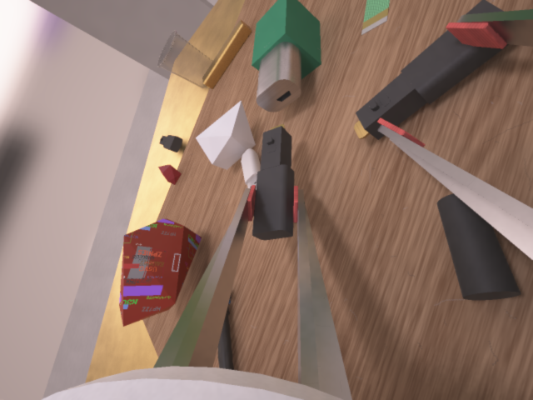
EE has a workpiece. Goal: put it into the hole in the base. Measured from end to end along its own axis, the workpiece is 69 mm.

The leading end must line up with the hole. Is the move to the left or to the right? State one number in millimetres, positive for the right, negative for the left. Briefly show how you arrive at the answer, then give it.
Leading end at (278, 127), hole at (284, 96)
Gap along the axis ≈ 27.2 mm
Pushed straight in, it lands at (279, 93)
Its miss has a component of 4.8 px to the left
Scale that way ≈ 1.52 px/mm
Offset = 4.8 / 1.52 = 3.2 mm
So: 3.2
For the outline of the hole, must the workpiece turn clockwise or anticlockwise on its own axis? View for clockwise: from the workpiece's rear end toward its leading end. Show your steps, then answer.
Across its leading end, its midline runs from (272, 129) to (284, 124)
Matched to the hole, that would run from (273, 130) to (282, 123)
So it's rolled about 15° clockwise
So: anticlockwise
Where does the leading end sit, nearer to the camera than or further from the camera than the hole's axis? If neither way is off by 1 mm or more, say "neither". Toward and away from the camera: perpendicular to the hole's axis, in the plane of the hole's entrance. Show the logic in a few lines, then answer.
Leading end at (278, 127), hole at (284, 96)
Gap along the axis ≈ 27.2 mm
Pushed straight in, it lands at (279, 93)
Its miss has a component of 2.8 px nearer to the camera
Scale that way ≈ 1.1 px/mm
Offset = 2.8 / 1.1 = 2.5 mm
So: nearer
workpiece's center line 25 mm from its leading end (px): (276, 161)
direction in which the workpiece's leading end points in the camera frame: [0.07, -0.89, 0.45]
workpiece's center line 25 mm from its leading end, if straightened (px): (276, 161)
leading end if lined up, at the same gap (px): (283, 129)
